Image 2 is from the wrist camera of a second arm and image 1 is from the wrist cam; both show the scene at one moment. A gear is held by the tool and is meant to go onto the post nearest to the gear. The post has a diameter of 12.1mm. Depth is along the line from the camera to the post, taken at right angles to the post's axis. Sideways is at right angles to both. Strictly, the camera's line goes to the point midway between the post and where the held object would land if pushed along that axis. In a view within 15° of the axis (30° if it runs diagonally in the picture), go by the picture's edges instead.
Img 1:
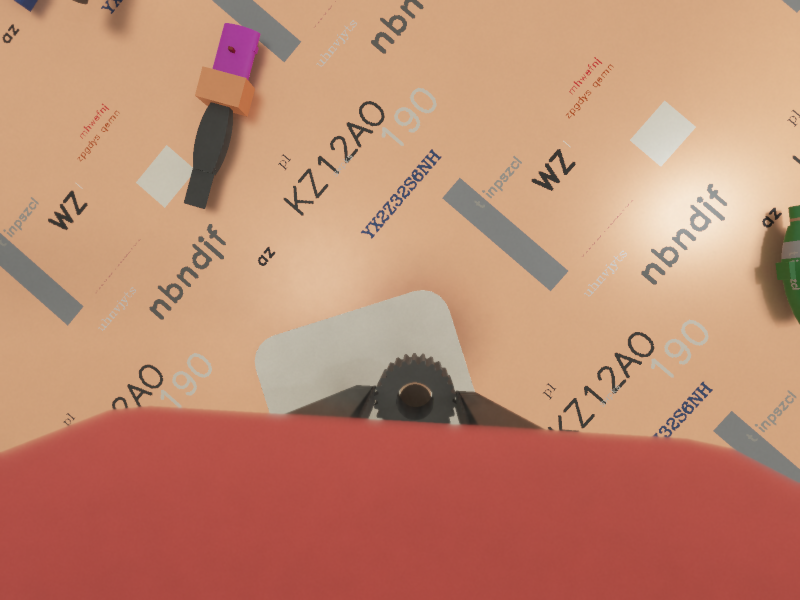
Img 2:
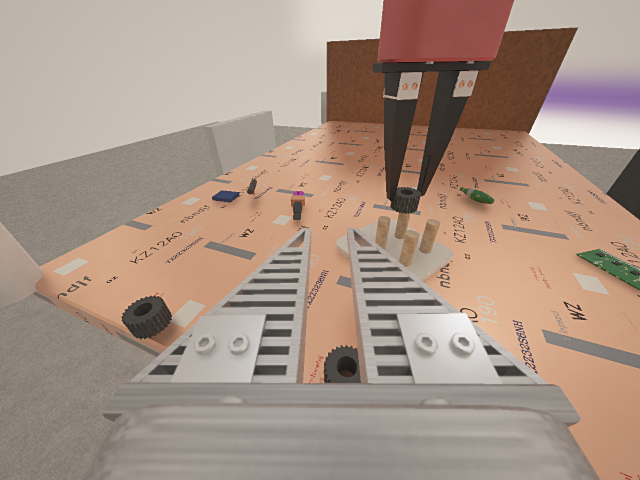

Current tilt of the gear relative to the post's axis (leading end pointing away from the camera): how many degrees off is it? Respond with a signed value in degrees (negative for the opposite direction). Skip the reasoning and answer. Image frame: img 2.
0

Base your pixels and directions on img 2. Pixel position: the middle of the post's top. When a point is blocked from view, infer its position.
(405, 209)

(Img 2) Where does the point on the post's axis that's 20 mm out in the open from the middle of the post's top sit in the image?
(409, 191)

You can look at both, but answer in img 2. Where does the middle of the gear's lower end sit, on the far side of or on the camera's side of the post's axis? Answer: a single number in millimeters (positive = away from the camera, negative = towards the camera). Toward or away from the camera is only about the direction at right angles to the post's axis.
3.1

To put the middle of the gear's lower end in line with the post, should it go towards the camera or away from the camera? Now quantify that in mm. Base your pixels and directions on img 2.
3.1 mm towards

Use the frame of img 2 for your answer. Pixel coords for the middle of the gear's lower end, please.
(403, 207)

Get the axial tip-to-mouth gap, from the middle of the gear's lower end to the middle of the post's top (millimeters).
0.2

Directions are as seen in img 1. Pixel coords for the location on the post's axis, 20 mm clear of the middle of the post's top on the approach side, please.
(414, 414)

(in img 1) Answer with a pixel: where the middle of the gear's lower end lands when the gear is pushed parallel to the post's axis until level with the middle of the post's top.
(415, 390)

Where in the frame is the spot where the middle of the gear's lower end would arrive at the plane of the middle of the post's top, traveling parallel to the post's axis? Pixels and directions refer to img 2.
(403, 207)

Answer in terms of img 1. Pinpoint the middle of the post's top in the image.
(415, 400)

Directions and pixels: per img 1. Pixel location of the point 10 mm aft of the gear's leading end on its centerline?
(415, 396)

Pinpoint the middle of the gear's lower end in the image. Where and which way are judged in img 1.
(415, 390)
